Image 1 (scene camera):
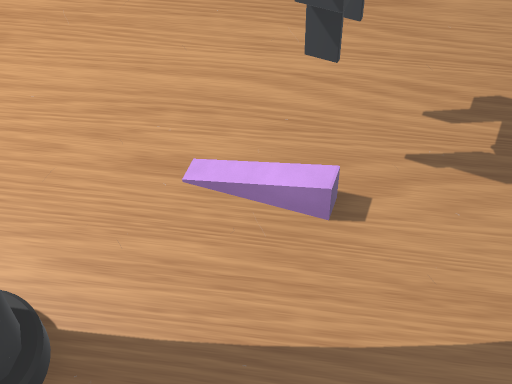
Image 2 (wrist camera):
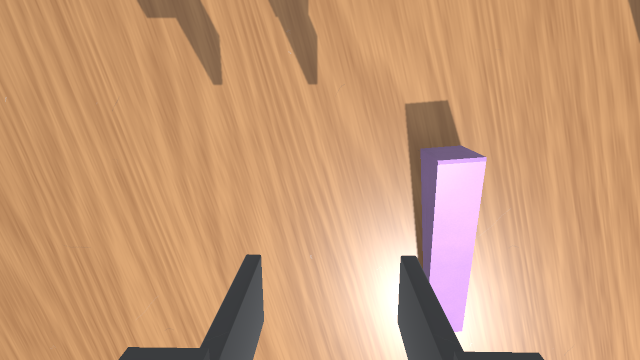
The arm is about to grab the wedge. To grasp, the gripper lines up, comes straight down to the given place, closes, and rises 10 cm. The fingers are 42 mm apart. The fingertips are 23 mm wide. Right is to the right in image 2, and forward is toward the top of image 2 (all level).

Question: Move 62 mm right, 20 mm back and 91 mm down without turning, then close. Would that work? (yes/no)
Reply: yes
